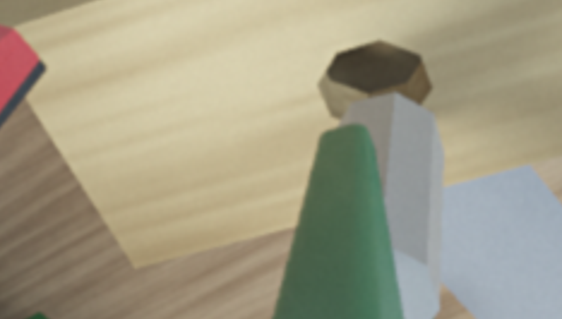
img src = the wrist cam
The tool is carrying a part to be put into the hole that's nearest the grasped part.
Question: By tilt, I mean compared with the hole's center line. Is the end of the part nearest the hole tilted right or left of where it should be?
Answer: right
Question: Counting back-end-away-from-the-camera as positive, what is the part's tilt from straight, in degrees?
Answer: -14 degrees
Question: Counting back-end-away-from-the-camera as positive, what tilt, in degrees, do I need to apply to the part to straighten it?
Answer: 14 degrees
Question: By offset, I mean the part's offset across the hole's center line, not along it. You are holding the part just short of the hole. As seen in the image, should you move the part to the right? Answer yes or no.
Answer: No
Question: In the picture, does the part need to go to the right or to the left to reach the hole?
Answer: It needs to go to the left.
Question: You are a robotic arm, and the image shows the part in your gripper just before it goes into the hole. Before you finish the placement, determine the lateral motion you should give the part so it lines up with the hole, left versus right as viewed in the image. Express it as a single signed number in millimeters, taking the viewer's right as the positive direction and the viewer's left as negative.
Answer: -0.8 mm
